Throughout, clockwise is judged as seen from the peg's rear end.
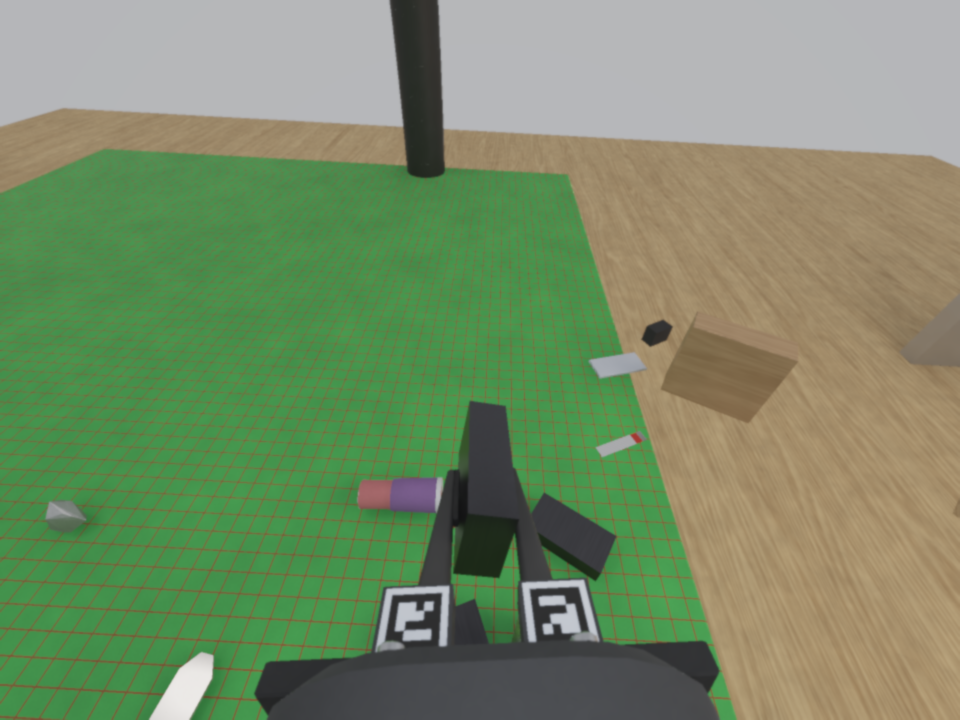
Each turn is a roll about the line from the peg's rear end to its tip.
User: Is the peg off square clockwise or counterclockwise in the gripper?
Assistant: clockwise

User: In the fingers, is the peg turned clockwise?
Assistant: yes
